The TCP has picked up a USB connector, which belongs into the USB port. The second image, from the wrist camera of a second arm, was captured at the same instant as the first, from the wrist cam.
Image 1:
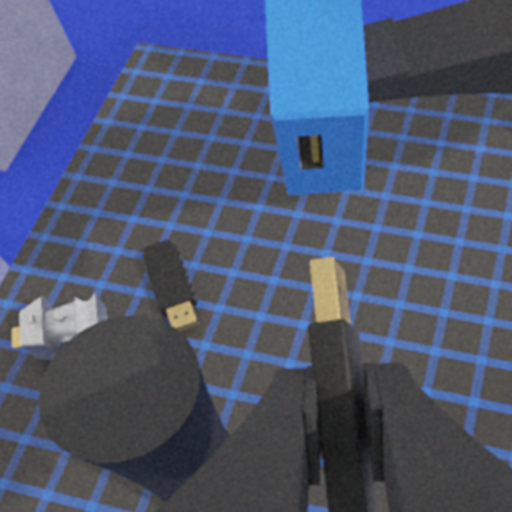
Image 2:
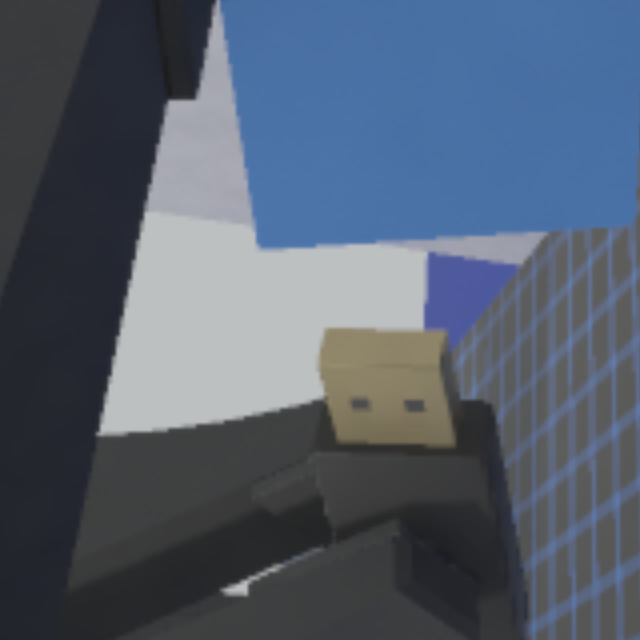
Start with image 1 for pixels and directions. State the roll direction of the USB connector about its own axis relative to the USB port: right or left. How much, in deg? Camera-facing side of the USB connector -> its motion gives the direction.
11° left
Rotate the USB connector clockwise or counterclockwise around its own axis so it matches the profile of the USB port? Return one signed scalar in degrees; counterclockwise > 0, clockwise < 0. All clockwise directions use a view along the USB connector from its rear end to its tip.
-11
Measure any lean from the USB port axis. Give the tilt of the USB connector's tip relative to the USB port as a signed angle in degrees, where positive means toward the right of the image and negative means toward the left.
-3°
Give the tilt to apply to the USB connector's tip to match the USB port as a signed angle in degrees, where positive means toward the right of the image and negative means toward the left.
+3°
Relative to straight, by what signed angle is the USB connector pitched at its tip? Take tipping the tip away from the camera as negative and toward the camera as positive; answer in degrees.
+5°
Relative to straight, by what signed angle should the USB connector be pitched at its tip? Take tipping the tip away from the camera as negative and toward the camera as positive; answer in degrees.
-5°
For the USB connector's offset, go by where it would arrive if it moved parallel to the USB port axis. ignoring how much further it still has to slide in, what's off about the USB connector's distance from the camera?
it's too close
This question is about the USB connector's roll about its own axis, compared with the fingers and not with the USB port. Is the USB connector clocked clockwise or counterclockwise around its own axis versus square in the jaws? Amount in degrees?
10° counterclockwise
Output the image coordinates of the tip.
[327, 265]
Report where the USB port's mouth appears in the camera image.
[310, 153]
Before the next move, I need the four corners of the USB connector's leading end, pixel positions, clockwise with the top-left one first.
[309, 259], [333, 255], [344, 270], [323, 274]
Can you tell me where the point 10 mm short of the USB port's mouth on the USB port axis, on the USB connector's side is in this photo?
[313, 199]
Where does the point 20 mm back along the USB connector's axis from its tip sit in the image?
[339, 368]
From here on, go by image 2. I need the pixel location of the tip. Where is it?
[381, 346]
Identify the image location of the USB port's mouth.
[407, 141]
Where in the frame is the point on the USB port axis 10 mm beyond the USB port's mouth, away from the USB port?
[412, 219]
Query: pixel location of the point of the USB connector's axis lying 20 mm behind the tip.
[412, 474]
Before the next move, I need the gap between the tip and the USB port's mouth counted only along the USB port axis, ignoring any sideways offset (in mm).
25.3
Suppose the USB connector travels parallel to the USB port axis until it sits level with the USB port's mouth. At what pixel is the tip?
[365, 162]
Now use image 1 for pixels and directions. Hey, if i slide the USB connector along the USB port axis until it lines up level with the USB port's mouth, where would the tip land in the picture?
[320, 142]
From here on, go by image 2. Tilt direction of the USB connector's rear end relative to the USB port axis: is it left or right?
Right
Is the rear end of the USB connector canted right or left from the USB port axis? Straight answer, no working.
Right
